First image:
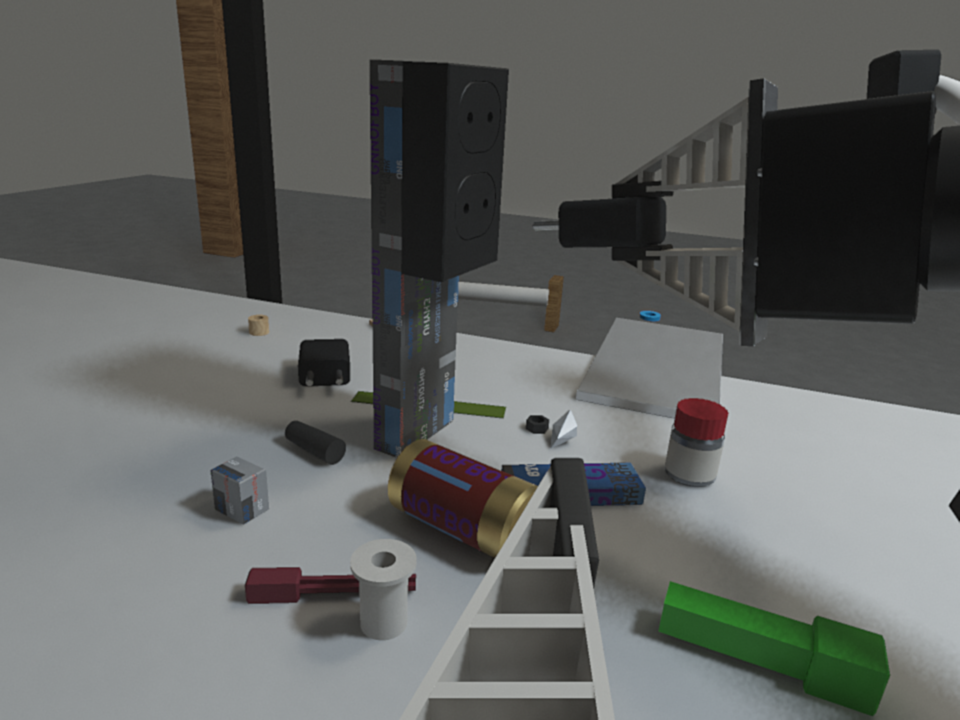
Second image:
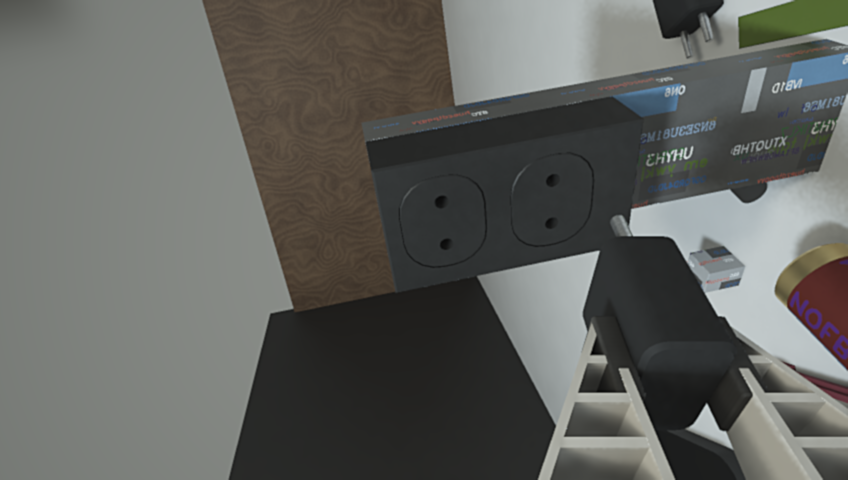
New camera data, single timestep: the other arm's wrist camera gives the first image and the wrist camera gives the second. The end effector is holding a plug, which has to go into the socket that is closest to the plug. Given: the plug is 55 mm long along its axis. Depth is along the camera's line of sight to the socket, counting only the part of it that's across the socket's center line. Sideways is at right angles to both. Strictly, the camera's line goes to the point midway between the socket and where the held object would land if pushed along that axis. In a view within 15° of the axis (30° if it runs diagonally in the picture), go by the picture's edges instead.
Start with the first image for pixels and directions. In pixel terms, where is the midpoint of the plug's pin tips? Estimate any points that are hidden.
(544,225)
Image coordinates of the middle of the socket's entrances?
(476,206)
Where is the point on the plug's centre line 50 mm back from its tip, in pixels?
(643,221)
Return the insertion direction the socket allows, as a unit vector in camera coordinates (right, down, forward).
[-0.86, -0.23, 0.45]
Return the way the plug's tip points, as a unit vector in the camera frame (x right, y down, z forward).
[-0.82, -0.08, 0.56]
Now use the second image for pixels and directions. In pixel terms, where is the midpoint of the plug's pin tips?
(610,243)
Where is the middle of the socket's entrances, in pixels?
(552,202)
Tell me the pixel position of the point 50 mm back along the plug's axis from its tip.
(666,376)
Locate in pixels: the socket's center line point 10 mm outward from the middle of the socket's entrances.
(562,216)
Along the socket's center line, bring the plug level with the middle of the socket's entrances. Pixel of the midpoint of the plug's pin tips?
(565,189)
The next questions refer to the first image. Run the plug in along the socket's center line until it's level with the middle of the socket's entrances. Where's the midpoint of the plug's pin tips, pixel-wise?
(480,215)
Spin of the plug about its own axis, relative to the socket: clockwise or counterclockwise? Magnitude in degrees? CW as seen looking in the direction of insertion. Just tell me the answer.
clockwise, 6°
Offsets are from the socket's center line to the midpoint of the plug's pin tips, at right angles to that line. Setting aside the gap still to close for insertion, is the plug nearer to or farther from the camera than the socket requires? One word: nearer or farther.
farther
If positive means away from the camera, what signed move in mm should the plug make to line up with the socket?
-5.4 mm
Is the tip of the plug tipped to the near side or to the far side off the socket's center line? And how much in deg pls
far side, 6°
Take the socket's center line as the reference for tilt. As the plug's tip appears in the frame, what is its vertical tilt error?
Tip tilted down
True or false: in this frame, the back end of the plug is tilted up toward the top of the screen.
True
